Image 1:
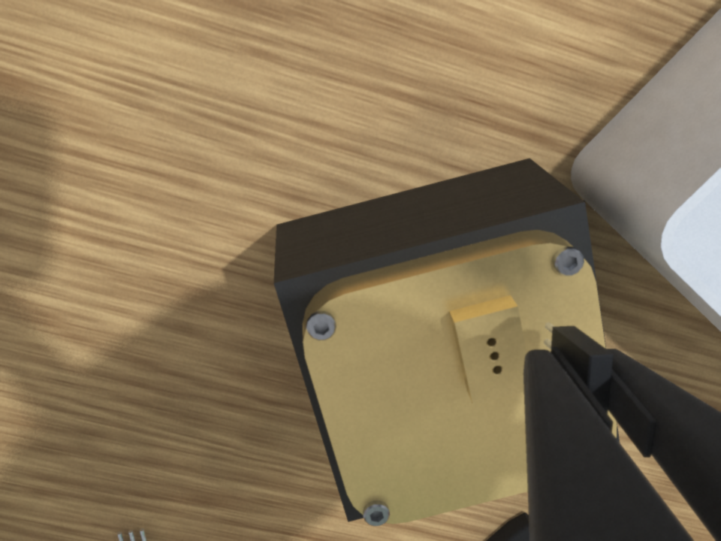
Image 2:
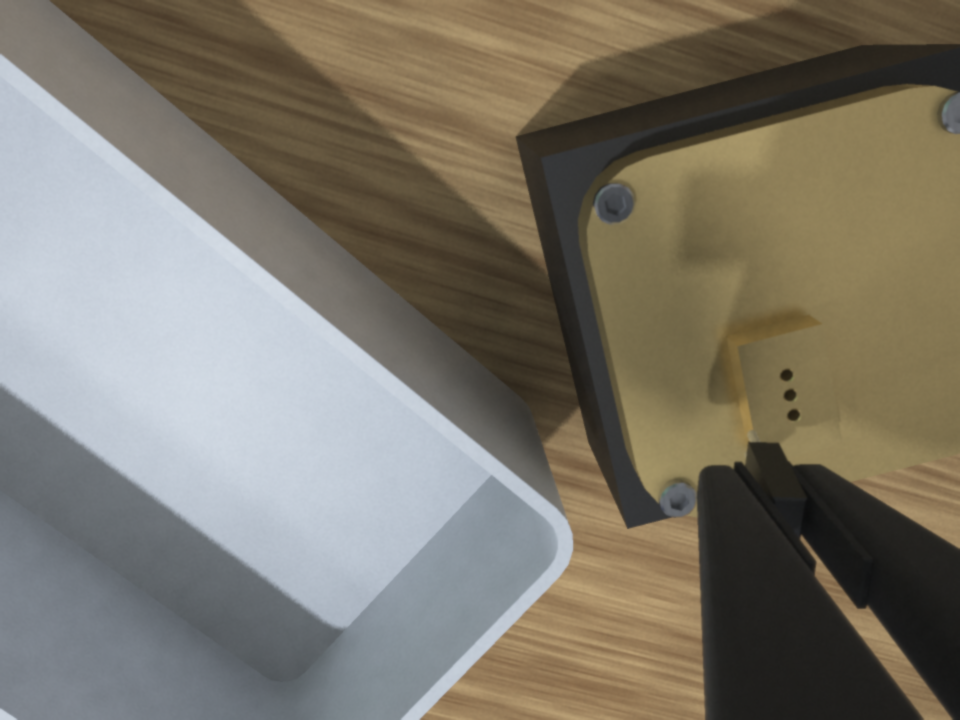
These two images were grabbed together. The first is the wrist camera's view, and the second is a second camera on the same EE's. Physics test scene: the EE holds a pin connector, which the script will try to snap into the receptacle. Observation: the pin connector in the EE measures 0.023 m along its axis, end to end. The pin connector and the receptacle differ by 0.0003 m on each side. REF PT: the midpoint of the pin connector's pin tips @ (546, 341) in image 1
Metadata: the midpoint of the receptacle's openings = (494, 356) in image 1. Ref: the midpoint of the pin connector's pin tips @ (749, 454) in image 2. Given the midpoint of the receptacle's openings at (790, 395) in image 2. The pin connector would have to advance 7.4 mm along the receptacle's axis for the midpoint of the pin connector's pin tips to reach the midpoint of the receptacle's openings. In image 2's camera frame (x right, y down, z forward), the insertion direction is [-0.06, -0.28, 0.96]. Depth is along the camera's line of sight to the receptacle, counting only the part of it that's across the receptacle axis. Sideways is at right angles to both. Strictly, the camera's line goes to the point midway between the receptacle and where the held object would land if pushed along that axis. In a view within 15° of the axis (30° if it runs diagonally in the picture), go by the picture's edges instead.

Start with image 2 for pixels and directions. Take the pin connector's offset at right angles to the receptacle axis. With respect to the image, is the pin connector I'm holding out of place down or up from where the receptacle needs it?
down

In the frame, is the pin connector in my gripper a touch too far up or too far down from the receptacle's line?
down

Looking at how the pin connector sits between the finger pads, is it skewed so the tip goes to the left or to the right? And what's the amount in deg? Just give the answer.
right, 6°

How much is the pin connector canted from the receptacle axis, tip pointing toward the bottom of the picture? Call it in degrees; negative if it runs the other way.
-6

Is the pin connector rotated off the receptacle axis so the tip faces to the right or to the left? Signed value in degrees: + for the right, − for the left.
5

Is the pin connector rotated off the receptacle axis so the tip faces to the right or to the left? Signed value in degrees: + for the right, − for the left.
5

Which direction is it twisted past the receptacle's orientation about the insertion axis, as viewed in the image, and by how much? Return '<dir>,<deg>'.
clockwise,15

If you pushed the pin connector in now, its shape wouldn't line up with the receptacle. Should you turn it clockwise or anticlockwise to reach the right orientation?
Turn it anticlockwise.
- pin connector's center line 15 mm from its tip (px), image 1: (579, 368)
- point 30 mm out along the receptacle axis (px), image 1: (534, 432)
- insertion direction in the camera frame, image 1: [-0.08, -0.35, 0.93]
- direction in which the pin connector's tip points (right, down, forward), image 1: [-0.17, -0.25, 0.95]
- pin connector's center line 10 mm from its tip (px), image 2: (763, 486)
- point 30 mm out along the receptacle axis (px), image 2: (869, 467)
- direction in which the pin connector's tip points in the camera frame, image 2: [0.04, -0.38, 0.92]
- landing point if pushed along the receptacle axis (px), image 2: (734, 437)
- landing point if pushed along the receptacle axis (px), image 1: (536, 326)

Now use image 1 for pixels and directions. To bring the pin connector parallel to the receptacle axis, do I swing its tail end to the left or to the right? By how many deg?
left, 8°

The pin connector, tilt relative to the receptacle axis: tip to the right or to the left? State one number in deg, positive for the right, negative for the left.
-8
